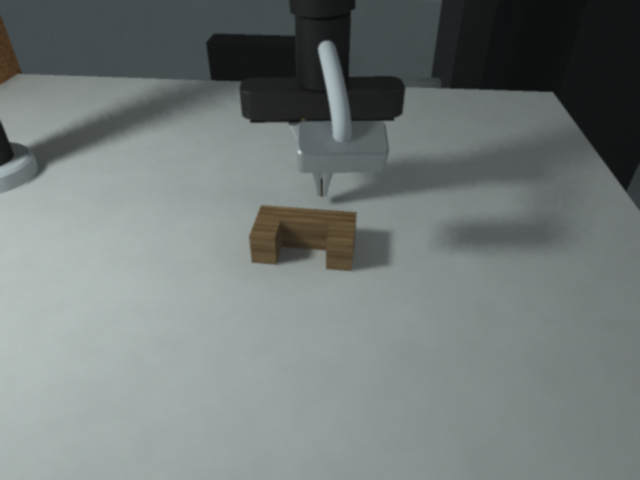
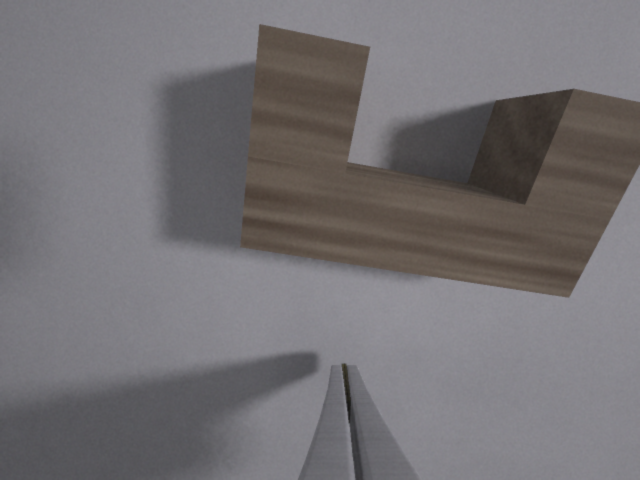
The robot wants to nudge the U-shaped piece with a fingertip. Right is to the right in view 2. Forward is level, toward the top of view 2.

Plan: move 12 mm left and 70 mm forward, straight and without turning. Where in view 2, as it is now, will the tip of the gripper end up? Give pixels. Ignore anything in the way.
(307, 189)

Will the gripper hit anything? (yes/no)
yes

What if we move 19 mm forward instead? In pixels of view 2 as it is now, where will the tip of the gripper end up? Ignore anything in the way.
(345, 333)
